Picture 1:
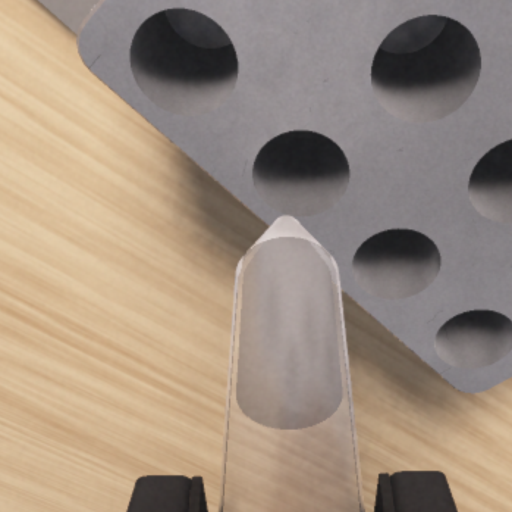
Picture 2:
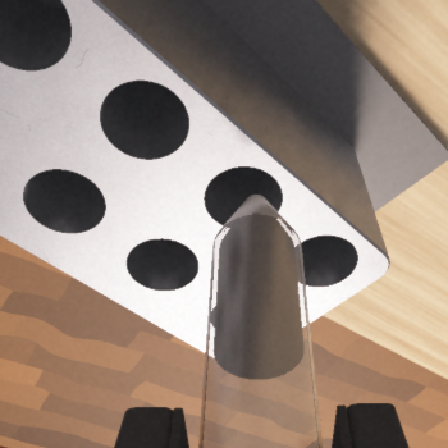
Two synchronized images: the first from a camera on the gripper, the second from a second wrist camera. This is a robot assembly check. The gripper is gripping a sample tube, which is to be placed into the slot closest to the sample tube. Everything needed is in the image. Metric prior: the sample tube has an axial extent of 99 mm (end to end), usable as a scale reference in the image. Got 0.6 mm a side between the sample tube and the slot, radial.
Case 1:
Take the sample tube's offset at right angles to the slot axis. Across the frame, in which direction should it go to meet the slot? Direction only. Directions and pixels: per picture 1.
right
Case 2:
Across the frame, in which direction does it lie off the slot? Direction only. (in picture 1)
left
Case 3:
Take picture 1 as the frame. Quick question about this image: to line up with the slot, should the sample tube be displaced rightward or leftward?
It should be displaced rightward.
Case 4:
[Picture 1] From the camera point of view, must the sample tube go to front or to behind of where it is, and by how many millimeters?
To front, 7.4 mm
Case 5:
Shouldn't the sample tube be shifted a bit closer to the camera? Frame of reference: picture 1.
Yes
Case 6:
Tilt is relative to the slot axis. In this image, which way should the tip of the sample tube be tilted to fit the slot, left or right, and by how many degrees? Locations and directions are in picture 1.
Right, 2 degrees
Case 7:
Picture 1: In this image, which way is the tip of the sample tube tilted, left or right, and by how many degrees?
Left, 2 degrees
